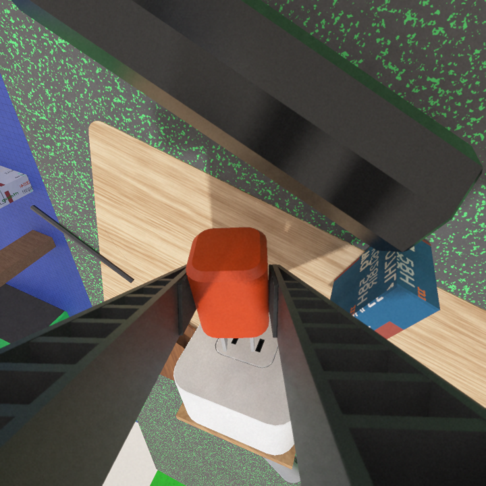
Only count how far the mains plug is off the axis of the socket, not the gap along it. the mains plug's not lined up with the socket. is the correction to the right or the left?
to the right

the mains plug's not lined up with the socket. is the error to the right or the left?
to the left

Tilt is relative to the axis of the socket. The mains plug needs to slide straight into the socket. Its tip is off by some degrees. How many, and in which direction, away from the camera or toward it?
2 degrees, away from the camera.

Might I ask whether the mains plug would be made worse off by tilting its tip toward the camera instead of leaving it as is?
No

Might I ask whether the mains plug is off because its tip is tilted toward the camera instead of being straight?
No

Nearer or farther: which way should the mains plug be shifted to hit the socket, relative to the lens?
Farther

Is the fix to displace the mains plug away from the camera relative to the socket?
Yes

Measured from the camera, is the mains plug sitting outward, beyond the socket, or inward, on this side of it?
Inward

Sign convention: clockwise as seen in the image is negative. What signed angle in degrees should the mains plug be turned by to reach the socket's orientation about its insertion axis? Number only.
-20
